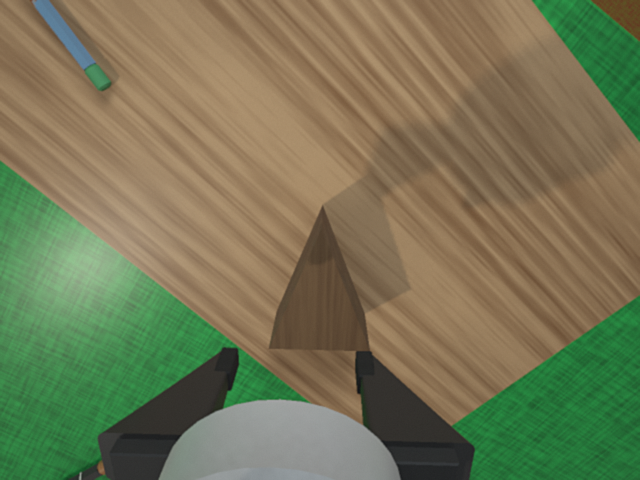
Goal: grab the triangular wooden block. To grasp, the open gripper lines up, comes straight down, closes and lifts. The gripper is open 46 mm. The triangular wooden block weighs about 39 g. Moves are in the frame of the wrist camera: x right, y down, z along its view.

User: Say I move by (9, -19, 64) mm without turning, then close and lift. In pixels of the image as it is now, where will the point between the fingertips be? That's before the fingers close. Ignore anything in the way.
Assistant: (318, 291)

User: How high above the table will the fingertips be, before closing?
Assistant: 17 mm

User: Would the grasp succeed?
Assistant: Yes.
